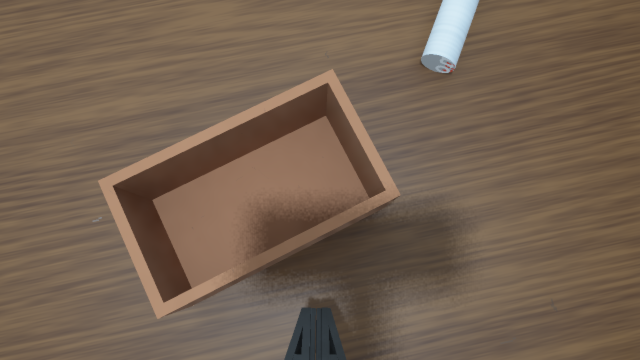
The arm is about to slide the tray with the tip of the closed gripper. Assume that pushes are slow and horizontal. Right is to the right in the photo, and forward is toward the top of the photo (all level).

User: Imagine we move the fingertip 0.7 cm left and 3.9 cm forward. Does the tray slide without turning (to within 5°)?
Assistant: No.
